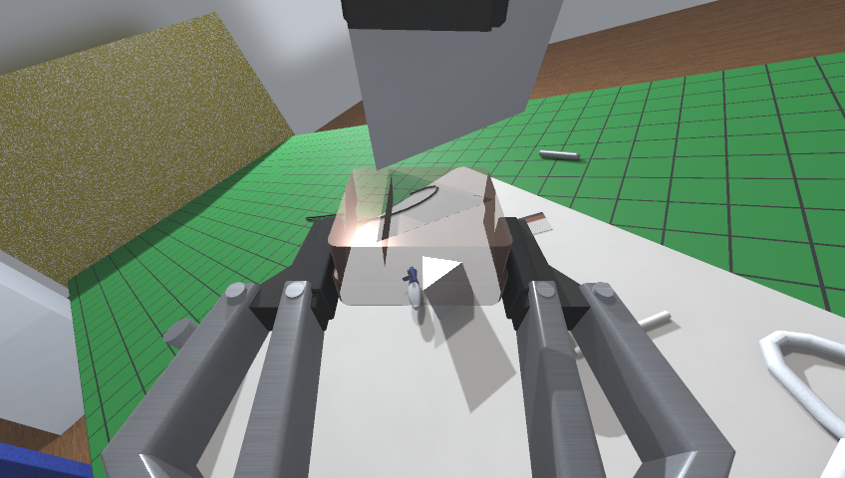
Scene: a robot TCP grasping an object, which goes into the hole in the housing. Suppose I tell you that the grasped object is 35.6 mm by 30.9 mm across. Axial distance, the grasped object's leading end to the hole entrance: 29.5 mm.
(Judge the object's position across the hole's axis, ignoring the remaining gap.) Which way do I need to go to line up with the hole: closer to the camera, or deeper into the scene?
Deeper into the scene.

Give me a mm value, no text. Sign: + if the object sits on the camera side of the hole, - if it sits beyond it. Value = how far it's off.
9

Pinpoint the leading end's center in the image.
(430, 110)

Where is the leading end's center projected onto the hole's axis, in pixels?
(420, 98)

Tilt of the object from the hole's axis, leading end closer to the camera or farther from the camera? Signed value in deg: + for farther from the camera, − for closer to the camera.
19

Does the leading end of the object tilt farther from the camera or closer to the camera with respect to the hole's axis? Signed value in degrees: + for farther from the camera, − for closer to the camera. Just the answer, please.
19

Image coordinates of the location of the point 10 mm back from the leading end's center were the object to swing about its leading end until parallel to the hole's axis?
(432, 57)

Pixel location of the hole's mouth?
(420, 199)

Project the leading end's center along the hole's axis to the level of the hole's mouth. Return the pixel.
(428, 217)

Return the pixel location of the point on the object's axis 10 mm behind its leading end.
(432, 64)

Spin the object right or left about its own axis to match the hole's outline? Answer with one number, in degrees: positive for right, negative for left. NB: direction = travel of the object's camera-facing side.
1
